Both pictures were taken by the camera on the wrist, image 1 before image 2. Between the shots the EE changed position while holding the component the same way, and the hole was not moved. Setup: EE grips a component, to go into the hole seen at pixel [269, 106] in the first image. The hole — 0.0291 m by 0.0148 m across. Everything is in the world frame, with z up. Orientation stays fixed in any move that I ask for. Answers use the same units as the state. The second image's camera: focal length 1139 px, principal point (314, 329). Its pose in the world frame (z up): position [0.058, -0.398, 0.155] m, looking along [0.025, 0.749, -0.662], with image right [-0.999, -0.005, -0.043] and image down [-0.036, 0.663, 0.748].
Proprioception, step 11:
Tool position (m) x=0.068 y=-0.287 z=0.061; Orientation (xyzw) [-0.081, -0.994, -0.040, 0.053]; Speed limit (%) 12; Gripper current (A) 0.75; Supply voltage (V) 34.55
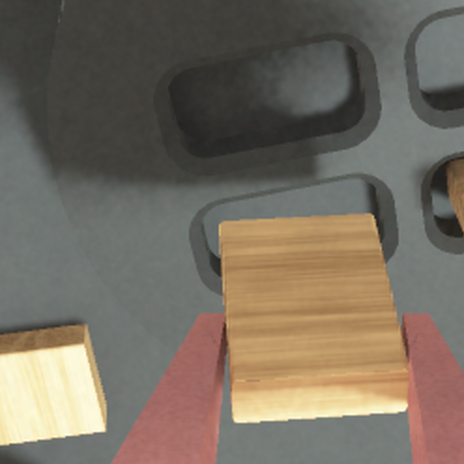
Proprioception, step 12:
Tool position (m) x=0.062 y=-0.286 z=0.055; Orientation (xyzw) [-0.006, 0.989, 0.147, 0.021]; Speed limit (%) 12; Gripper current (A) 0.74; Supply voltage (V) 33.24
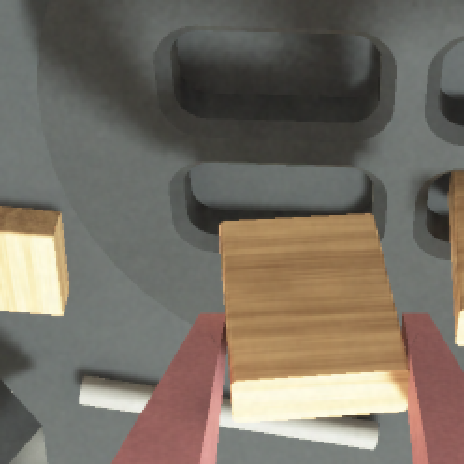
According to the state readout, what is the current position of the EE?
x=0.062 y=-0.286 z=0.055
